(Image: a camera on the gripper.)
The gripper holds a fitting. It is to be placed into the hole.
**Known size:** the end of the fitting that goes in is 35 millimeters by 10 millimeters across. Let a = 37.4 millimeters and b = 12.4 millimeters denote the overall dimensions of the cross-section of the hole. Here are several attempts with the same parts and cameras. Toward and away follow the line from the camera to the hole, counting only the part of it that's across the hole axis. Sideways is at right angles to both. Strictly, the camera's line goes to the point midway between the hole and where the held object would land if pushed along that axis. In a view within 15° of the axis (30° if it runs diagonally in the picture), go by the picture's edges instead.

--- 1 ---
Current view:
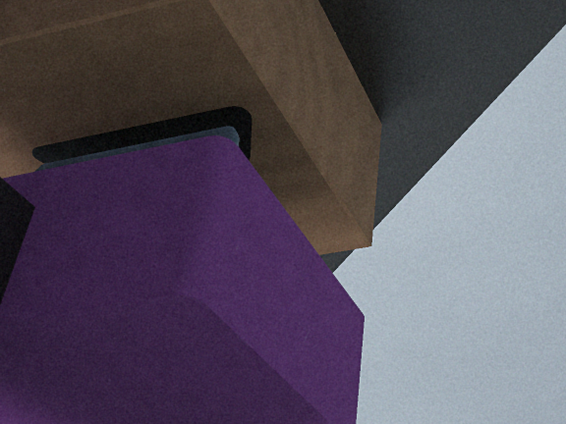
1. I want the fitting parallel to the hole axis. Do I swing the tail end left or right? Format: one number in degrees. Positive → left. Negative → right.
0
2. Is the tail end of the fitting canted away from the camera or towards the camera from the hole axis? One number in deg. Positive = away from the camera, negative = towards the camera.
0
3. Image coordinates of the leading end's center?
(151, 165)
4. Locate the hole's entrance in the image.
(154, 154)
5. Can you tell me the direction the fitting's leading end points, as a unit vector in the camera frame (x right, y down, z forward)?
[0.00, -0.85, 0.53]

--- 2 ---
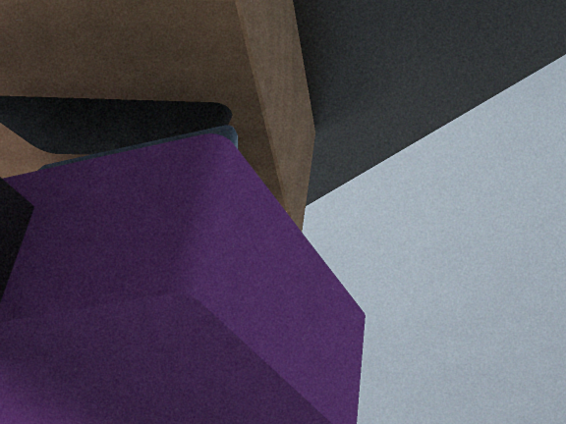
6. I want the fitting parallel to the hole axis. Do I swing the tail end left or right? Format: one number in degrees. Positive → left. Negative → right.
0
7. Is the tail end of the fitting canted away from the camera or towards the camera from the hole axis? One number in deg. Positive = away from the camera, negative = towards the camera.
0
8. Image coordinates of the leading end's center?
(151, 165)
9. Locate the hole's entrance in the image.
(114, 128)
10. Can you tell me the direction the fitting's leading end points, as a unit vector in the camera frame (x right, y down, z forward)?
[0.00, -0.85, 0.53]

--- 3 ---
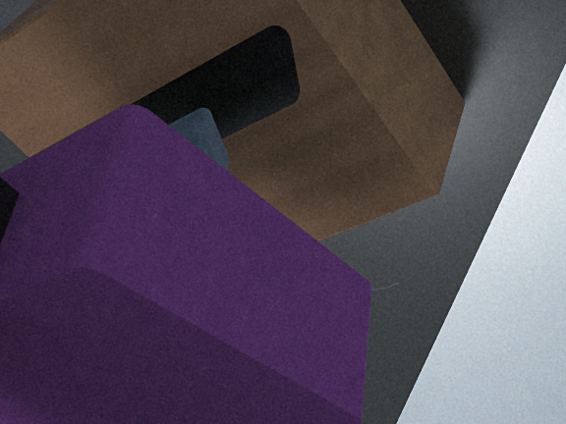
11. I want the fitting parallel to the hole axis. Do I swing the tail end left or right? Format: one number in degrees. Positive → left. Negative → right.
15
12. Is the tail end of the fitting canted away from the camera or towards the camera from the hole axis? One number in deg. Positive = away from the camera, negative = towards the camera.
5
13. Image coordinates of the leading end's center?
(150, 165)
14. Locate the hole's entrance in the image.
(218, 99)
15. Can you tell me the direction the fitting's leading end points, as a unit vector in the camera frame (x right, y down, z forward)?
[0.00, -0.85, 0.53]

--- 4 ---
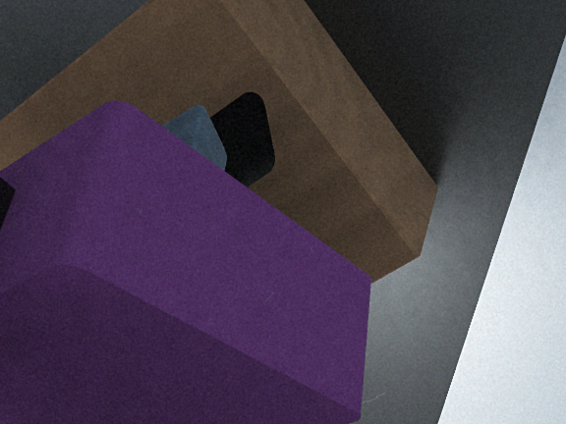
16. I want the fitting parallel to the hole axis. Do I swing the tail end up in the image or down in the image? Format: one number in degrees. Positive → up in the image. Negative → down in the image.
23
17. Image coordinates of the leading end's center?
(150, 165)
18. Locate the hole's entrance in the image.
(194, 176)
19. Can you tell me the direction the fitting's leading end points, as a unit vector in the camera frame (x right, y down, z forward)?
[0.00, -0.85, 0.53]
